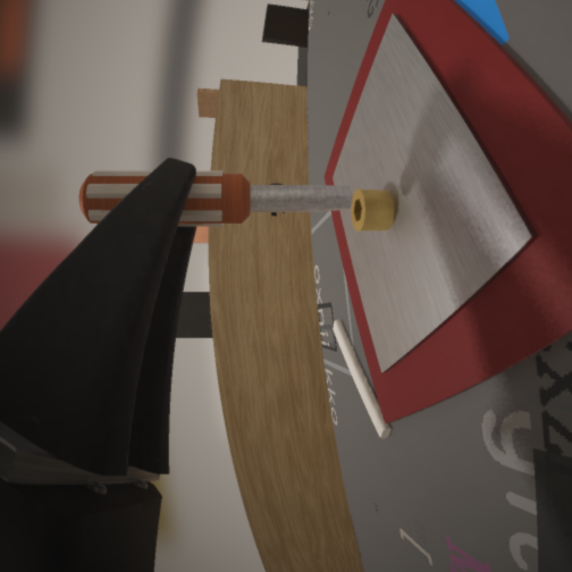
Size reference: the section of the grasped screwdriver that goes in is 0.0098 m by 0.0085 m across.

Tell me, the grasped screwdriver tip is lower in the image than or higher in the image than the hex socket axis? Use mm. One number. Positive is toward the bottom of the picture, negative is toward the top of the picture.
-4.8
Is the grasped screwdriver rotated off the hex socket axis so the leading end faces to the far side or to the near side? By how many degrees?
Near side, 2°
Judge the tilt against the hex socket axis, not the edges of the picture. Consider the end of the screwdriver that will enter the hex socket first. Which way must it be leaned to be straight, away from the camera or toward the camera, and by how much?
Away from the camera, 2°
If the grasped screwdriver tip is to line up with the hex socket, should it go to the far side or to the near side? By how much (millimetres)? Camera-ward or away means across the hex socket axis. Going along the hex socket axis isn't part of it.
Far side, 11.2 mm
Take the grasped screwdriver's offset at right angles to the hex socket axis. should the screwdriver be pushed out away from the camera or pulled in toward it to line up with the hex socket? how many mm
pushed out away from the camera, 11.2 mm
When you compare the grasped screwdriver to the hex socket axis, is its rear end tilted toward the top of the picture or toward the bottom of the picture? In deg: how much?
Down, 2°
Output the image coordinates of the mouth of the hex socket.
(357, 210)
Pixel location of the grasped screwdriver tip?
(349, 198)
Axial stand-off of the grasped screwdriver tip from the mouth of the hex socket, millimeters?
7.4 mm
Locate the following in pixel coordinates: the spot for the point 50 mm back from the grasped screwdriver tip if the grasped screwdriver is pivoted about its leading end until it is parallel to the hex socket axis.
(215, 194)
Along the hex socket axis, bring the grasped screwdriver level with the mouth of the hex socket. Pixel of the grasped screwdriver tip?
(367, 198)
